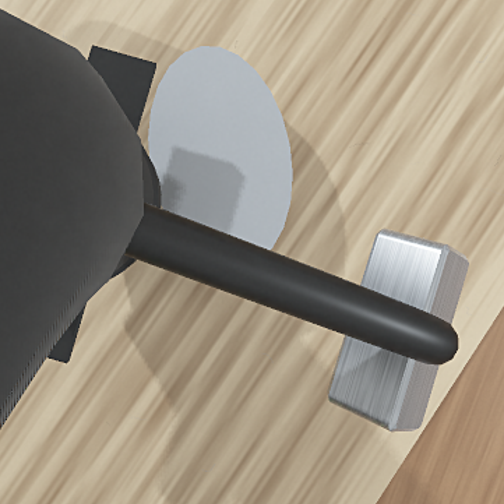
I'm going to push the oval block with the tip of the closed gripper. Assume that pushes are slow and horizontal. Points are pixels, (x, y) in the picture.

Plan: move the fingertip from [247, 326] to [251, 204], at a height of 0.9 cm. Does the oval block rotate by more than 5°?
Yes.
